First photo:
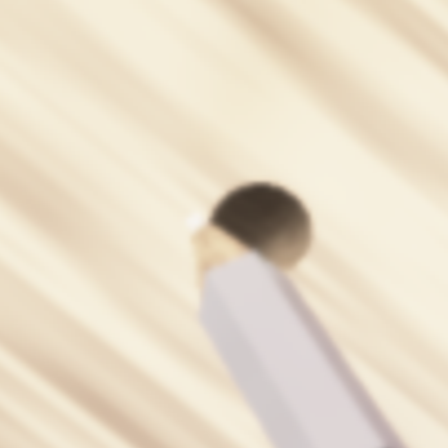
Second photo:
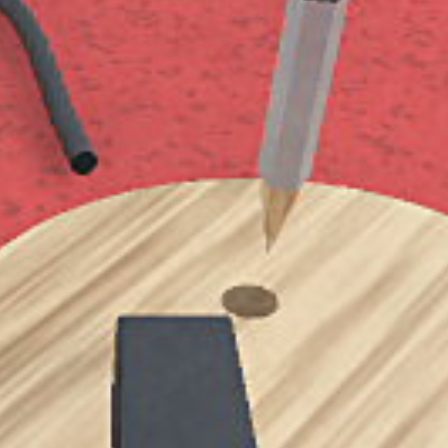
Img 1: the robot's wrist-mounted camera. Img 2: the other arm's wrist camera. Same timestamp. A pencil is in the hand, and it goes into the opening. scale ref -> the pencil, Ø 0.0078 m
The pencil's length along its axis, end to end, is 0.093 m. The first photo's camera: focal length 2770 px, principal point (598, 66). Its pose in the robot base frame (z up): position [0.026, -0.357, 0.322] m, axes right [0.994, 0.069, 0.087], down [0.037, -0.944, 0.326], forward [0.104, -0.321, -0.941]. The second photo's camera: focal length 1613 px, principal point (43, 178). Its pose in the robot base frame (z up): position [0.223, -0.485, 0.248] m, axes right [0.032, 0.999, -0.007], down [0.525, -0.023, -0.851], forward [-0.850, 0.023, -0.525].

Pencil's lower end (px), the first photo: (193, 218)
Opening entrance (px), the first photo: (260, 230)
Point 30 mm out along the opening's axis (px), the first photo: (249, 383)
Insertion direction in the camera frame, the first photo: [-0.09, -0.33, 0.94]
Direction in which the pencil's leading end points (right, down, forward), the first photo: [-0.35, -0.30, 0.89]
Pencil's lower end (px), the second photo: (267, 251)
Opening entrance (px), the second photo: (249, 301)
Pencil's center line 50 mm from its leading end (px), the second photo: (316, 6)
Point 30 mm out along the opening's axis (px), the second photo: (262, 132)
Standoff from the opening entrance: 5.5 mm
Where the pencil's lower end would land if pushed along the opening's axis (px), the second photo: (265, 280)
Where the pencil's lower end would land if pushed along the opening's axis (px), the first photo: (196, 193)
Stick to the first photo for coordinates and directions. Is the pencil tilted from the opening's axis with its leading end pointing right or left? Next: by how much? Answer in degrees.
Left, 15.3°
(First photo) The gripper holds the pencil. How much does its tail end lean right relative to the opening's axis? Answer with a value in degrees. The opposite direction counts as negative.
15.3
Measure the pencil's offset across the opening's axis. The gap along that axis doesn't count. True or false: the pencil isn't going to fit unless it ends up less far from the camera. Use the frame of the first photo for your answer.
False
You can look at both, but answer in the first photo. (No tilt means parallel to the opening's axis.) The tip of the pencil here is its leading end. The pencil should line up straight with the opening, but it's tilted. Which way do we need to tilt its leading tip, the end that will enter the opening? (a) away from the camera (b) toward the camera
b
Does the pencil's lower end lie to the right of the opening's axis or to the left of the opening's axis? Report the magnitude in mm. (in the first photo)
Left, 5.7 mm
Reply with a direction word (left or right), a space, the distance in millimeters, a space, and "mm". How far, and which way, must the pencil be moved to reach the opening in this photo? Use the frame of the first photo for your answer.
right 5.7 mm
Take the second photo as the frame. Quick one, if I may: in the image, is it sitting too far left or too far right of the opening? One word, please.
right
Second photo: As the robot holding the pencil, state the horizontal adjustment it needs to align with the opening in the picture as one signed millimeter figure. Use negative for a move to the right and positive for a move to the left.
+2.1 mm
